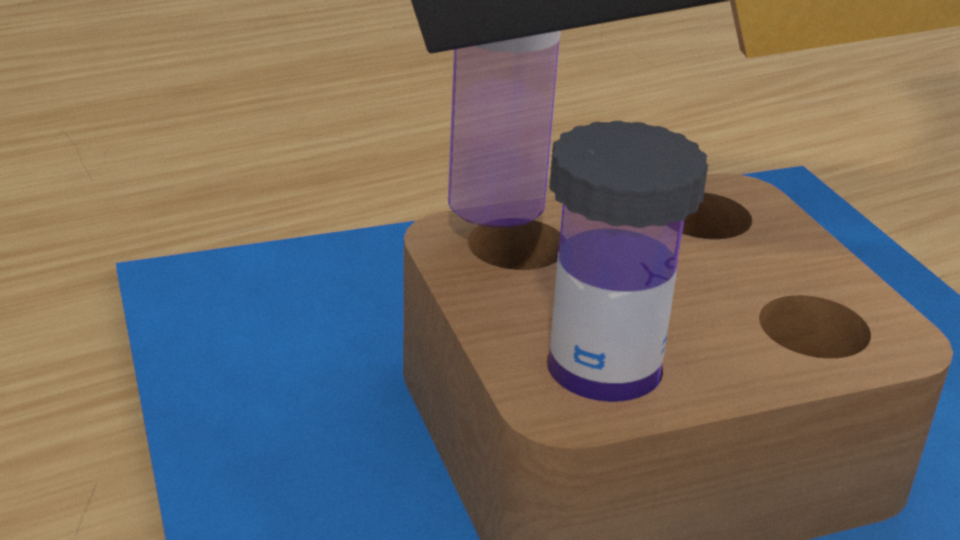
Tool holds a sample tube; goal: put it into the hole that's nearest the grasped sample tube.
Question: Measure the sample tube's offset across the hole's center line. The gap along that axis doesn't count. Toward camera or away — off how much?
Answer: 1.4 mm away from the camera.
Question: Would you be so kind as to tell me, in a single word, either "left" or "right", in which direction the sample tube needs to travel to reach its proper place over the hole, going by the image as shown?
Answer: right
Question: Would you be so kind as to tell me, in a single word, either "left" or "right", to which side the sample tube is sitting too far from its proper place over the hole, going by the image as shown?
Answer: left
